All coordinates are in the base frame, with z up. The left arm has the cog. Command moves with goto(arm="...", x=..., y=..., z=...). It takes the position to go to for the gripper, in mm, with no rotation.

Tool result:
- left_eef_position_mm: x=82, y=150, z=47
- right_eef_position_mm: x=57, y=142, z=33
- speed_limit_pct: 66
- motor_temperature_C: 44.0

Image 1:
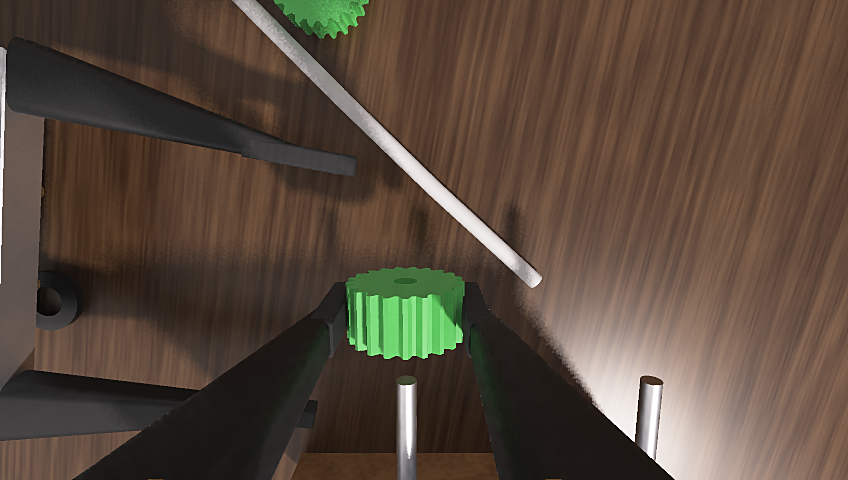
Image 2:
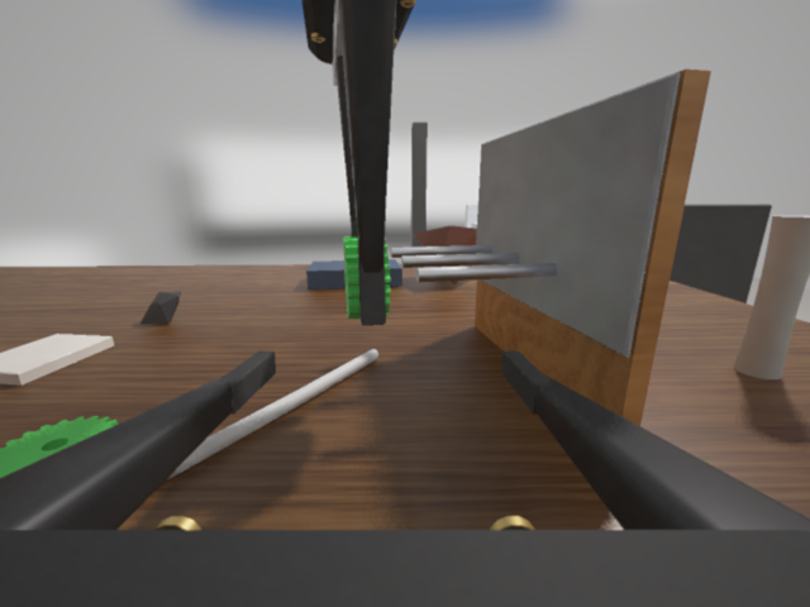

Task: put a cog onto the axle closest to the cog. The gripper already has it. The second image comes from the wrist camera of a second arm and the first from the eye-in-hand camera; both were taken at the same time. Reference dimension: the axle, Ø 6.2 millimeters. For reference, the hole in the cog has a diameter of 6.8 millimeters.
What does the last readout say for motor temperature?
44.0 C

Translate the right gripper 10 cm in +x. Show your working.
Now at x=57, y=142, z=33
Move by x=100, y=0, z=0
x: 57 + 100 = 157
y: 142 + 0 = 142
z: 33 + 0 = 33
Final answer: goto(arm="right", x=157, y=142, z=33)
